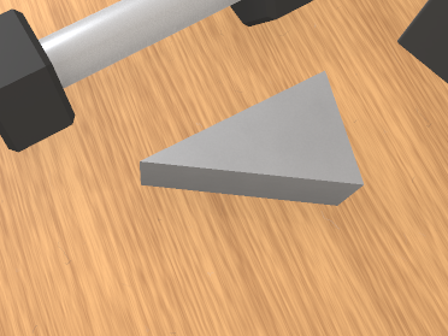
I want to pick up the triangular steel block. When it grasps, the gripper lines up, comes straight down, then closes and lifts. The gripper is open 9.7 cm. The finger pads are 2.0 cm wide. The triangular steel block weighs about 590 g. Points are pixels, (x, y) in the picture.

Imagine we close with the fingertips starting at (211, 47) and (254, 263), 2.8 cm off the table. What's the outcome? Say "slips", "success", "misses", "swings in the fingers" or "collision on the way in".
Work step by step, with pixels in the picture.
Way in: clear.
The fingers overlap it by 0.5 cm from their tips.
Width at the pads: 2.9 cm
Once gripped, the pads press on it about 15° from head-on.
Weight: about 590 g
Center of mass: (268, 151), 1.8 cm horizontally from the middle of where it's gripped
The pads can hold that.
Answer: success
